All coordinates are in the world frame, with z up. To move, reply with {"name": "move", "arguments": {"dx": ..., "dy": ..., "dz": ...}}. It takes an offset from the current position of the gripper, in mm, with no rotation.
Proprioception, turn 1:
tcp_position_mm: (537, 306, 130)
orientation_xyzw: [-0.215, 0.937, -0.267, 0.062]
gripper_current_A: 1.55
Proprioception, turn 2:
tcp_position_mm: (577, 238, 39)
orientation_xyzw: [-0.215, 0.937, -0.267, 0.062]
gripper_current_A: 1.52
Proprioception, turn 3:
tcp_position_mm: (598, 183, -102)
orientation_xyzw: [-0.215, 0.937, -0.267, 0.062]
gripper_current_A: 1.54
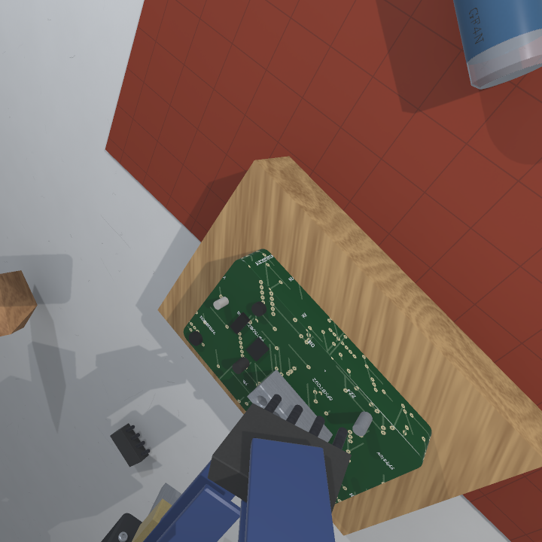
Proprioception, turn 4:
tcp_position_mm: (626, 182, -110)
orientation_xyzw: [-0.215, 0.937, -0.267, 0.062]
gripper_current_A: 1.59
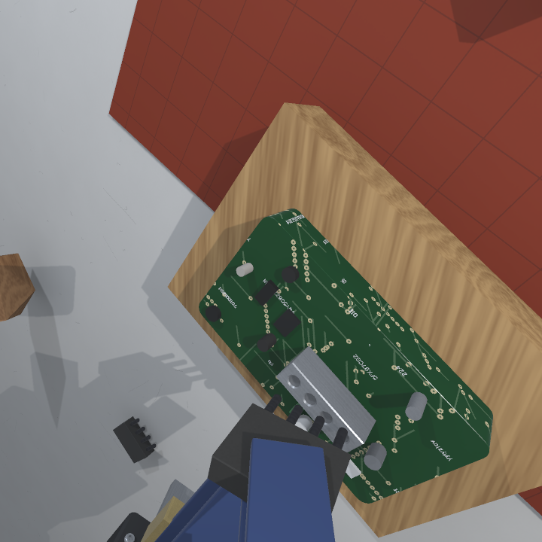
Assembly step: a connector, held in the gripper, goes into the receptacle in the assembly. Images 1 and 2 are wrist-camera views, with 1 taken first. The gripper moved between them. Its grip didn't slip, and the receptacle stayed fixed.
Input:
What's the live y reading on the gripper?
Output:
182 mm
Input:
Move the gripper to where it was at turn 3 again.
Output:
{"name": "move", "arguments": {"dx": -28, "dy": 1, "dz": 8}}
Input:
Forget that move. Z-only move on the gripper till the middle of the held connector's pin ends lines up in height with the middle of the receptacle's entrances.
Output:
{"name": "move", "arguments": {"dx": 0, "dy": 0, "dz": -4}}
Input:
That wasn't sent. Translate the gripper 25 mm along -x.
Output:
{"name": "move", "arguments": {"dx": -25, "dy": 0, "dz": 0}}
